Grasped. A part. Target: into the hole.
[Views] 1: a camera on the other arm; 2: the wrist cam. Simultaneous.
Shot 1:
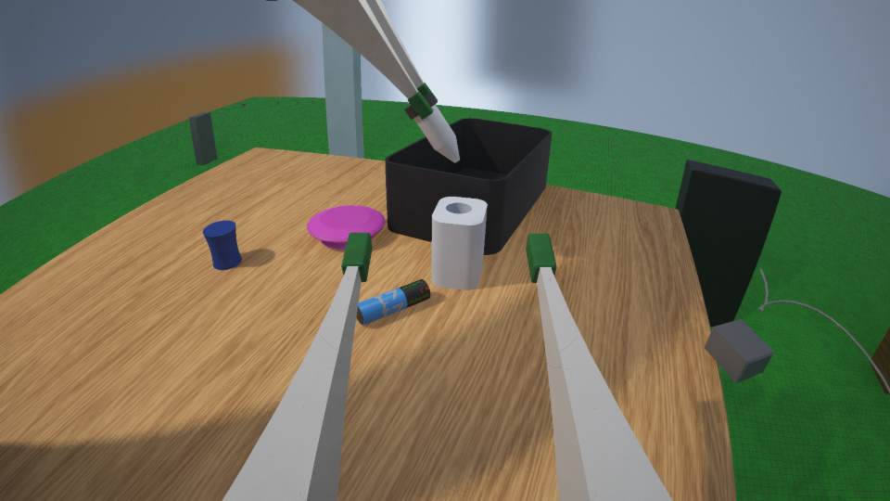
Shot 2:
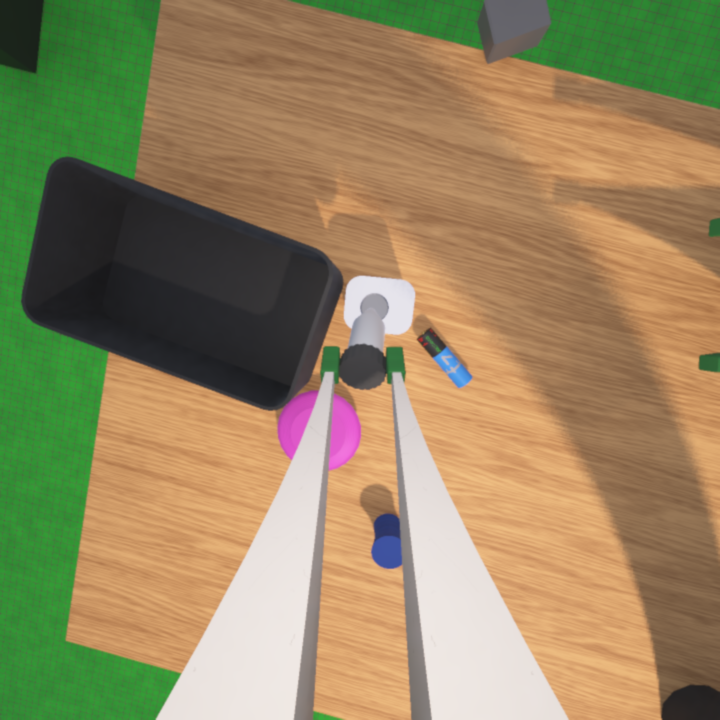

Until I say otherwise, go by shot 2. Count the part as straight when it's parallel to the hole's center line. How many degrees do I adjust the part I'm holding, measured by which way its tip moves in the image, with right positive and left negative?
-4°
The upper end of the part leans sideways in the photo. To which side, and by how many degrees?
Left, 4°
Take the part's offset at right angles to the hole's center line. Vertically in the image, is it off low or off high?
Low
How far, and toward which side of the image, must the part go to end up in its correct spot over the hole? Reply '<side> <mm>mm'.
right 1mm
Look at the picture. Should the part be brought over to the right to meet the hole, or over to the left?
right
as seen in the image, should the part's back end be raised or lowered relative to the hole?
it should be raised.
